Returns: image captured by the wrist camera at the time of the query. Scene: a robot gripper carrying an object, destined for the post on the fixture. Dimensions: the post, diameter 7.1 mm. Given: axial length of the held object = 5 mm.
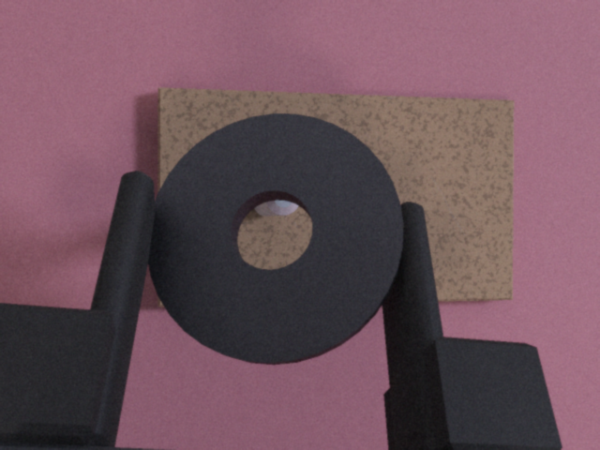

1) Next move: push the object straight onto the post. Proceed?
No. Swing the object's back end 15.7° right and 18.7° down in the image, pivoting on its leading end. Move the object 2.9 mm right and 7.5 mm up in the image. Then guide it straight on.
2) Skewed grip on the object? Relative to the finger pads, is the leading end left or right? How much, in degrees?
Right, 17.6°
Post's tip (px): [284, 197]
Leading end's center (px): [276, 237]
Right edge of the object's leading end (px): [401, 226]
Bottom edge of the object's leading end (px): [268, 364]
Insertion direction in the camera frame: [-0.15, -0.01, 0.99]
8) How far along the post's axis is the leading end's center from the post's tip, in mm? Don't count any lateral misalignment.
Can't tell exactly when looking along the axis: roughly 7 to 19 mm. A look from the side would help.
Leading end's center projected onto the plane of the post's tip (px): [269, 235]
